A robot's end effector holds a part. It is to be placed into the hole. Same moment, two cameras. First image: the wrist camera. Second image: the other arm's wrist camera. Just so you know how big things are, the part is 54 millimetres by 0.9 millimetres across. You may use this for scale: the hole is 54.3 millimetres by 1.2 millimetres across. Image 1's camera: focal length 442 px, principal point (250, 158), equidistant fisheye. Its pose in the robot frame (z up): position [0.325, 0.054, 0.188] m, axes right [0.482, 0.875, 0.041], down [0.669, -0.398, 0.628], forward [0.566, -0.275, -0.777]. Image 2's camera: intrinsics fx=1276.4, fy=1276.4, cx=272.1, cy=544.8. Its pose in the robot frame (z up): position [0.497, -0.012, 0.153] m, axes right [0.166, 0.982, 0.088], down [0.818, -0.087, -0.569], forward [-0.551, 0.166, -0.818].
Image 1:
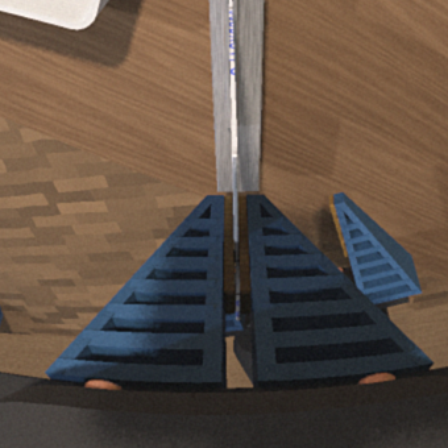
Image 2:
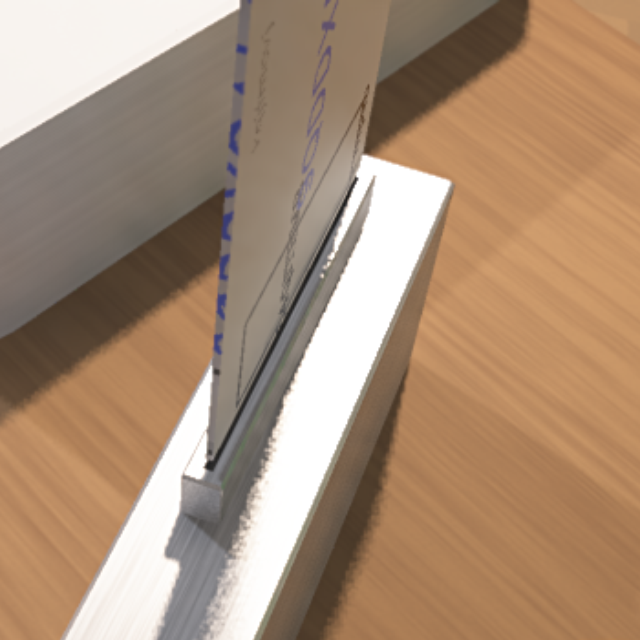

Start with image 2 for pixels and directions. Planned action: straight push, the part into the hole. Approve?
Yes. It's lined up and straight, so push it straight in.
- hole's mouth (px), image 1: (231, 62)
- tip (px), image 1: (231, 64)
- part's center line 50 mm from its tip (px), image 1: (233, 150)
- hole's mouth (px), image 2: (288, 308)
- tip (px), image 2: (290, 299)
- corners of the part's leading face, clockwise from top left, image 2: (350, 171), (357, 173), (217, 453), (209, 450)
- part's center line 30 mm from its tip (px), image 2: (320, 85)
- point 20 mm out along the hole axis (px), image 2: (307, 175)
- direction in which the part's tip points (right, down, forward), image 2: [-0.09, 0.56, 0.82]
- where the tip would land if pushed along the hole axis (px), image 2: (289, 308)
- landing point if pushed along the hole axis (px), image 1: (231, 62)
